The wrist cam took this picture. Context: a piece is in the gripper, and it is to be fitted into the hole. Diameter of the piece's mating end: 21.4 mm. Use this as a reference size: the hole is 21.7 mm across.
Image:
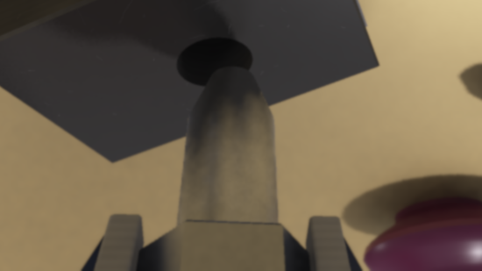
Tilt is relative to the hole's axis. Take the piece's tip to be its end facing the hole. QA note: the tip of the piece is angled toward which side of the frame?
Right

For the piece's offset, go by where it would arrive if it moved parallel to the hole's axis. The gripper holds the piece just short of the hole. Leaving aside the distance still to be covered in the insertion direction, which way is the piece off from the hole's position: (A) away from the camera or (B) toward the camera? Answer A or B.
B

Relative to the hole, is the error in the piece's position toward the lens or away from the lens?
Toward the lens

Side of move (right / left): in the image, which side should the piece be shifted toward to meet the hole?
Left

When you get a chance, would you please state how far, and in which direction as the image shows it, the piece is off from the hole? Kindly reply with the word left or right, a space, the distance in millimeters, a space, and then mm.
right 4.3 mm
